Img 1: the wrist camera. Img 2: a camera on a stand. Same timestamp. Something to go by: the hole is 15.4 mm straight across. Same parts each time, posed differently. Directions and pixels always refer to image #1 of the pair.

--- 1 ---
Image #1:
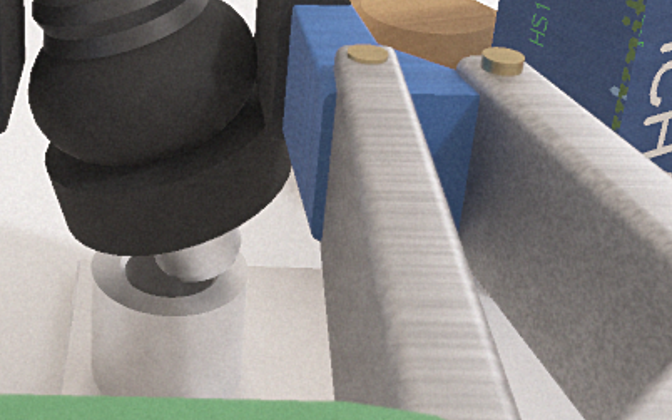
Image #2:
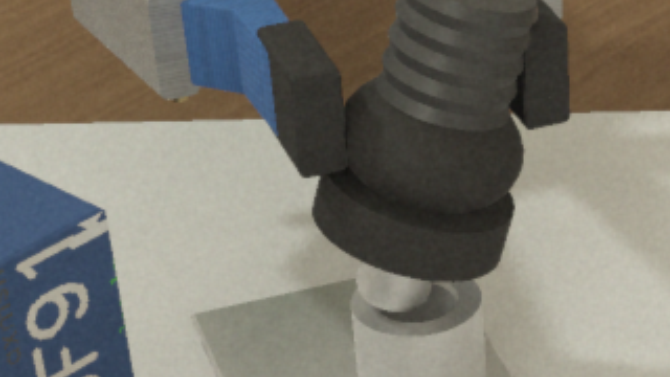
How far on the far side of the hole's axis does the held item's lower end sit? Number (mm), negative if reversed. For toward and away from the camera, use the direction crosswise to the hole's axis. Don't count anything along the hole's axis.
-0.1
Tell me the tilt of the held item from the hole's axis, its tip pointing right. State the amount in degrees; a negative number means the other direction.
18
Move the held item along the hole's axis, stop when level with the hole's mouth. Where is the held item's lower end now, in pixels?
(201, 268)

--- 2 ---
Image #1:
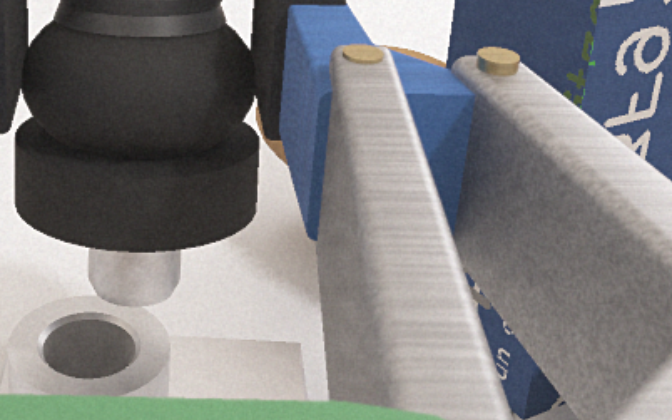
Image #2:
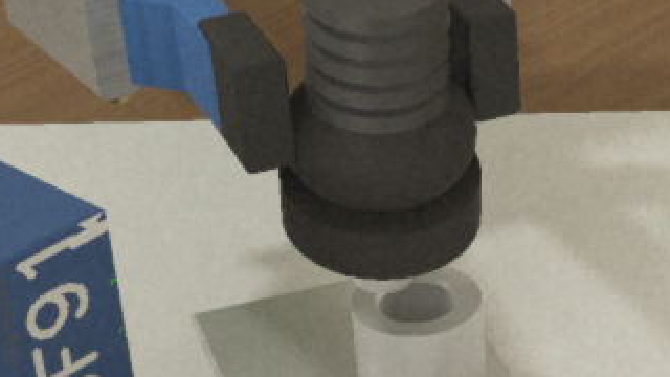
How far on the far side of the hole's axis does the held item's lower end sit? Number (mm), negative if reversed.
1.7
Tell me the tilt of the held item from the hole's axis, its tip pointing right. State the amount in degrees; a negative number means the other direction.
0
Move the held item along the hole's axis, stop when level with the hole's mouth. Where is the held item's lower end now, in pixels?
(132, 337)

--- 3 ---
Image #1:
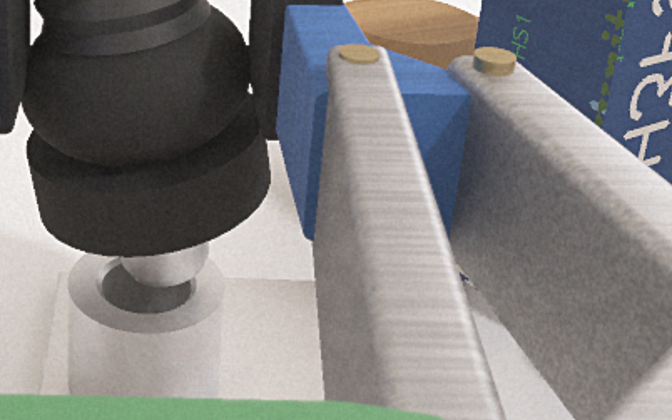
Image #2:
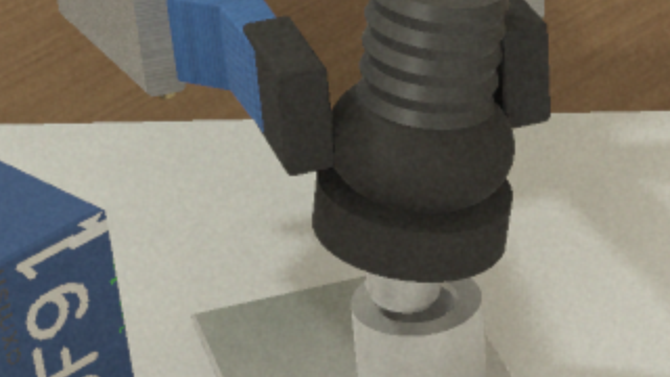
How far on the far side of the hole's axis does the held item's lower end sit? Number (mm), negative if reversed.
1.6
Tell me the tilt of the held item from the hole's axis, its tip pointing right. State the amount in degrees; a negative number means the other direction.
10
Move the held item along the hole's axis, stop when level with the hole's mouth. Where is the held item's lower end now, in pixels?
(166, 277)
